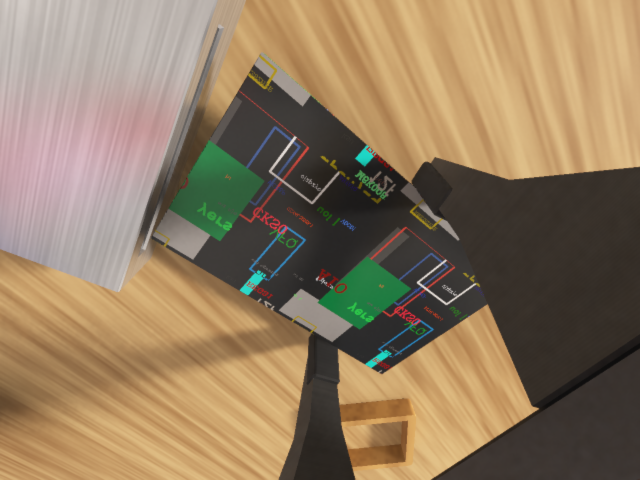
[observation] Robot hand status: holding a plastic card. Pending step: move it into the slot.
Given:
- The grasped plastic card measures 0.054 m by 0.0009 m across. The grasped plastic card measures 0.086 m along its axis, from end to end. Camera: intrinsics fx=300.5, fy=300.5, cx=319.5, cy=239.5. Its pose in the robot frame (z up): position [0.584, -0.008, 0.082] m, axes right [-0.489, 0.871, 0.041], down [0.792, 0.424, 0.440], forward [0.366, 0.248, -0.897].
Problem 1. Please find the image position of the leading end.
(197, 159)
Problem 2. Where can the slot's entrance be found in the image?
(175, 157)
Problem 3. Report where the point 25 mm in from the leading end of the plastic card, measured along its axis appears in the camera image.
(285, 221)
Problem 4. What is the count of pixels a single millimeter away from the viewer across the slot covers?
1.3
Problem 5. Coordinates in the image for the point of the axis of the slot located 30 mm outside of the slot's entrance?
(292, 215)
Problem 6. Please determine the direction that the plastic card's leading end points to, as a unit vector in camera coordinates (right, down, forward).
[-0.78, -0.55, -0.30]
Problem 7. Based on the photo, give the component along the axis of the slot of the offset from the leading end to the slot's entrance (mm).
4.6
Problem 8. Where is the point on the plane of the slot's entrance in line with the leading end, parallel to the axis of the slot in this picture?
(177, 149)
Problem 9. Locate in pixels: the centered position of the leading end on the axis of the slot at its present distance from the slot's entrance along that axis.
(194, 166)
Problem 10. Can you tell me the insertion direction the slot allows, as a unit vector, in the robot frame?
[0.00, -1.00, 0.00]
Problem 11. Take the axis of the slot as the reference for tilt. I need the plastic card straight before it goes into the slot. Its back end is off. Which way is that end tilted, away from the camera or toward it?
Away from the camera.
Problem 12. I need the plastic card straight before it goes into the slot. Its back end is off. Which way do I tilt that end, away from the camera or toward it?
Toward the camera.
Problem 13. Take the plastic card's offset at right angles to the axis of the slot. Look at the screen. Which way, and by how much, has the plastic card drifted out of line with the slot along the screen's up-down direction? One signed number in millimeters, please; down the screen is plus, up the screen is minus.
-1.7 mm
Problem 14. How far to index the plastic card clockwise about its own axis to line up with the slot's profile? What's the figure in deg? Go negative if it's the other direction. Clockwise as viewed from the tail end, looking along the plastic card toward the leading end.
6
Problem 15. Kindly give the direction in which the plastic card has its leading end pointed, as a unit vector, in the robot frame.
[-0.17, -0.99, -0.01]
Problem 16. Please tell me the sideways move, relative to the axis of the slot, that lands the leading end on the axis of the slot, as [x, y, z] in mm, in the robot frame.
[1.9, 0.0, -0.2]
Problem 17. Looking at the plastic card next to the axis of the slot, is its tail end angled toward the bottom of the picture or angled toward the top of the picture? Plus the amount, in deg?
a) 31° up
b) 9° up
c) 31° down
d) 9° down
d
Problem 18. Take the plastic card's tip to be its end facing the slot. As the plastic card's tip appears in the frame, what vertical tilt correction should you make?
Tip tilted down
